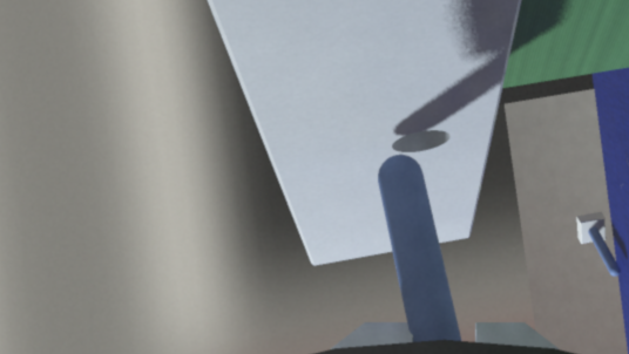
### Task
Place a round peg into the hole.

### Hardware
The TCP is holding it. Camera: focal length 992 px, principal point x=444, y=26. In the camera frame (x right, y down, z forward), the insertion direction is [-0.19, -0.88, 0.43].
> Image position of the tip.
x=396, y=156
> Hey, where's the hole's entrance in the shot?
x=421, y=141
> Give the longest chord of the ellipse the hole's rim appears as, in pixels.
59 px
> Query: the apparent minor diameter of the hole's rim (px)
20 px
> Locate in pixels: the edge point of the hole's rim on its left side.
x=391, y=147
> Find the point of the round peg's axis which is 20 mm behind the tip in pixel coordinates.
x=432, y=322
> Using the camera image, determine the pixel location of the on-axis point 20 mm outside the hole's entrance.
x=452, y=304
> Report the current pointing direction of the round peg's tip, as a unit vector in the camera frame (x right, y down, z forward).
[-0.22, -0.86, 0.47]
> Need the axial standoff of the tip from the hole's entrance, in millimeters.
2 mm
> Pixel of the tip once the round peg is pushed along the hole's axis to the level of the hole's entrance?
x=393, y=140
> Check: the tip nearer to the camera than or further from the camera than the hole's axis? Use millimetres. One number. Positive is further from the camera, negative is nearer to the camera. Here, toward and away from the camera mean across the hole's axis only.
-2
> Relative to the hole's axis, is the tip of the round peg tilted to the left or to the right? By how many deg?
left, 2 deg
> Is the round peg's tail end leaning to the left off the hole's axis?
no
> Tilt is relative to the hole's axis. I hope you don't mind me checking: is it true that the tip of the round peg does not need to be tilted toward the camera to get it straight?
No
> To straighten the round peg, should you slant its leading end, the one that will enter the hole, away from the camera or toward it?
toward
